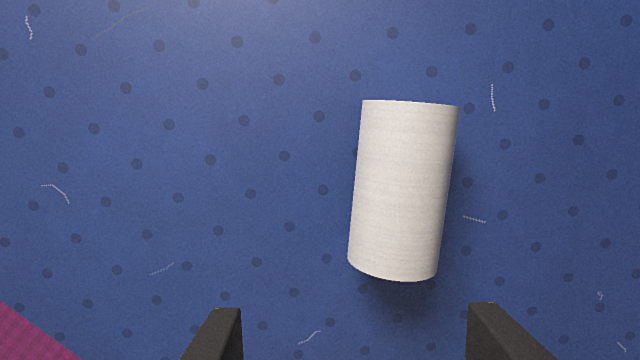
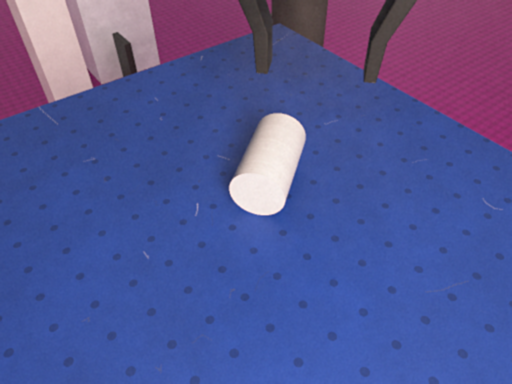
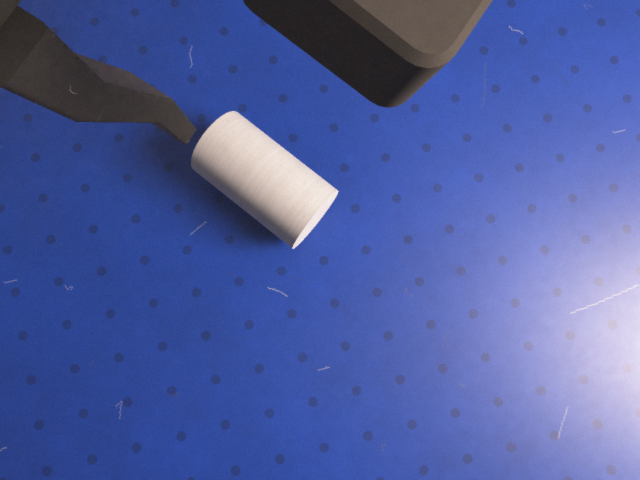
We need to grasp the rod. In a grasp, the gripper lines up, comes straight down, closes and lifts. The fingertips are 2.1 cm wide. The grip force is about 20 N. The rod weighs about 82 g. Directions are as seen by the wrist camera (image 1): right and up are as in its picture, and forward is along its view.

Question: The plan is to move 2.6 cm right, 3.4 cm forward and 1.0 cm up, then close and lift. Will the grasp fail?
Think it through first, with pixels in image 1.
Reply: Open fingertips: (328, 275) and (496, 272)
Their height above the table: 4.6 cm
Way in: clear.
Between the pads: nothing. They close 0.6 cm short of it.
Answer: Yes

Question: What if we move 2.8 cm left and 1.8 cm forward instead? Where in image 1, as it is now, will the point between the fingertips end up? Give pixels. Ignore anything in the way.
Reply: (266, 314)

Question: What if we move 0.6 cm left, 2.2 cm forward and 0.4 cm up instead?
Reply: (330, 298)

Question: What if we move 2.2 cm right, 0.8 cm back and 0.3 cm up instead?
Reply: (440, 341)

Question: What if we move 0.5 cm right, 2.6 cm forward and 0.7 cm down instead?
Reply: (361, 325)
